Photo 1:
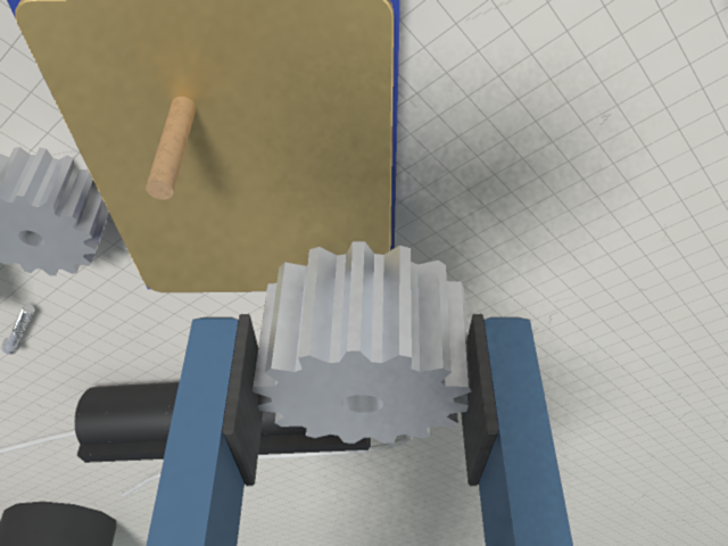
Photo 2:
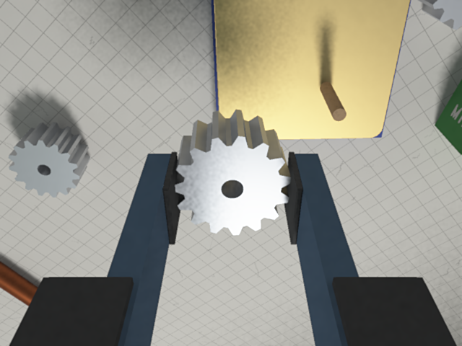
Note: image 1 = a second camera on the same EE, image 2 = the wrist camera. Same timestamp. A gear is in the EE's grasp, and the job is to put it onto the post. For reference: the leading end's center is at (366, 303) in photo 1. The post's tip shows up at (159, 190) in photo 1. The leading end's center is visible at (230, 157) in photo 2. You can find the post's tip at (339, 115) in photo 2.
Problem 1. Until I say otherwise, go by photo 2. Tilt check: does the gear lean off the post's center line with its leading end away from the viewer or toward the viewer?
away
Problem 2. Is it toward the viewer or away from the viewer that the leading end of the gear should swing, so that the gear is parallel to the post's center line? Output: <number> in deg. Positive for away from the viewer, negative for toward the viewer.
-2.1
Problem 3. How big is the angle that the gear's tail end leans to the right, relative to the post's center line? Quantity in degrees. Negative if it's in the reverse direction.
2.4
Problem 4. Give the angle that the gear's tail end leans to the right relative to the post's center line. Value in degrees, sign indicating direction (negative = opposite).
2.4
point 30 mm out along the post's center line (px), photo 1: (123, 316)
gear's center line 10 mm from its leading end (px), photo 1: (364, 356)
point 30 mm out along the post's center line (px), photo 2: (360, 157)
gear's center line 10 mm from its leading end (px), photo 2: (231, 174)
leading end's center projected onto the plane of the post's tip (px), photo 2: (231, 118)
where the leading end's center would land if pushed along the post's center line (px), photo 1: (366, 185)
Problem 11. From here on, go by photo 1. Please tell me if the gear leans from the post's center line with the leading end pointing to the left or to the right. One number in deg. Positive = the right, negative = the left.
1.1
